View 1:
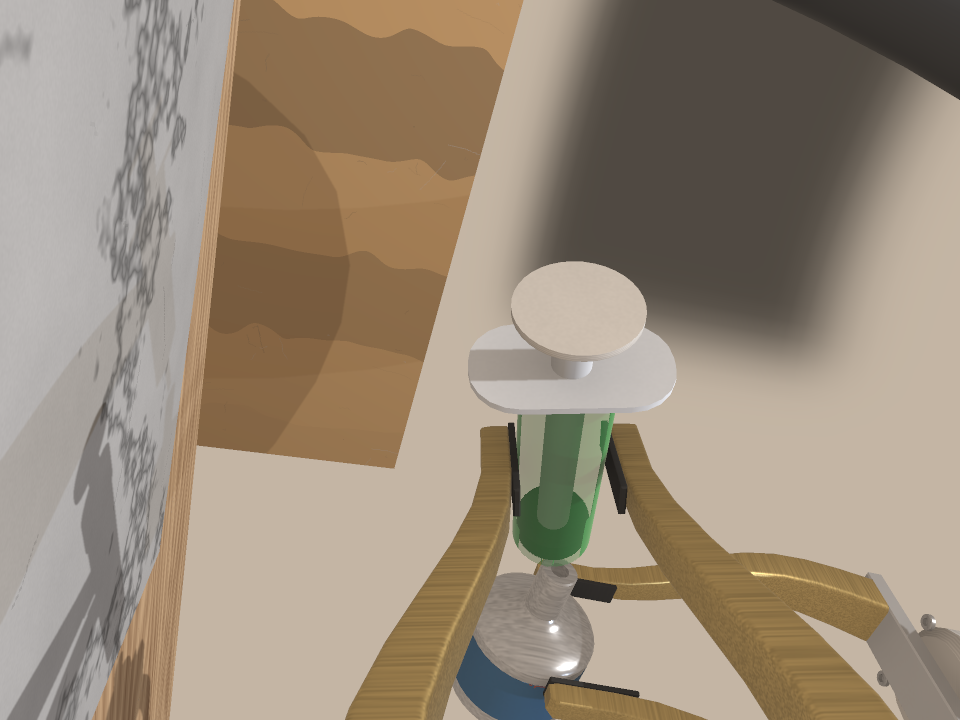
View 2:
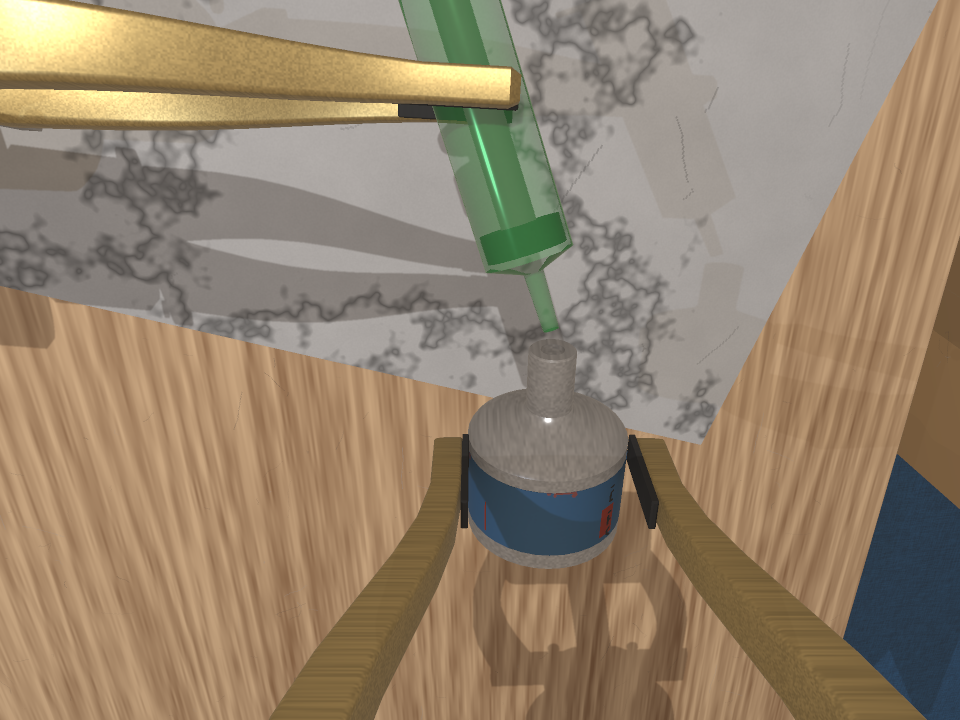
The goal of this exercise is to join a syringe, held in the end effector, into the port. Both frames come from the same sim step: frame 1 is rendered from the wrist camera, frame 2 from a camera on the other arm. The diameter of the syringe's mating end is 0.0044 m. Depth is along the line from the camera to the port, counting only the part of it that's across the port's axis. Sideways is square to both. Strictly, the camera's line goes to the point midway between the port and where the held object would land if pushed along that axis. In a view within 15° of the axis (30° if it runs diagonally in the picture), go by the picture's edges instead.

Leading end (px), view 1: [547, 560]
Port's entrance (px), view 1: [560, 570]
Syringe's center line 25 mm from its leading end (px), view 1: [553, 511]
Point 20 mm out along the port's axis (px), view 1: [587, 515]
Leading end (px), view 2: [551, 329]
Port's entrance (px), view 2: [552, 349]
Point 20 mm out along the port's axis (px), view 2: [558, 260]
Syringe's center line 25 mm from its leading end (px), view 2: [516, 217]
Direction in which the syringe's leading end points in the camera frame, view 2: [0.31, 0.93, 0.19]
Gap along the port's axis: 2 mm
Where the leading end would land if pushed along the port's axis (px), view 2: [550, 339]
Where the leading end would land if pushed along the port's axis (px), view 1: [544, 566]
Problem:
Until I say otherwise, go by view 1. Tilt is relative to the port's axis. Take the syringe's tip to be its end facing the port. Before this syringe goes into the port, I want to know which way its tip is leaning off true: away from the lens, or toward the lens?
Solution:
Away from the lens
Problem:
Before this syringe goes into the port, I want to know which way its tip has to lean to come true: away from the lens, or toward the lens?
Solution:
Toward the lens
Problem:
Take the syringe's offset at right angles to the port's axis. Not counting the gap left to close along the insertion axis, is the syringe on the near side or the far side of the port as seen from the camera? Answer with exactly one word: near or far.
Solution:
near
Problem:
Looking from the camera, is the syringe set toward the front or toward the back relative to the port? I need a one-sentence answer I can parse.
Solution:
It is set toward the front.
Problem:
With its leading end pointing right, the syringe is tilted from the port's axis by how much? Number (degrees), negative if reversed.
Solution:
+8
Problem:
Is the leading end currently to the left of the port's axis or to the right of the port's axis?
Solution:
Left
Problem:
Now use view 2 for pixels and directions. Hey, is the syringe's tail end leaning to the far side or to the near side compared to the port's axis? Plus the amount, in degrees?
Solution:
16 degrees to the far side
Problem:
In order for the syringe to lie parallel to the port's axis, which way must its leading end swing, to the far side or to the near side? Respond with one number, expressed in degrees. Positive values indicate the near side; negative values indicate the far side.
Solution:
-16
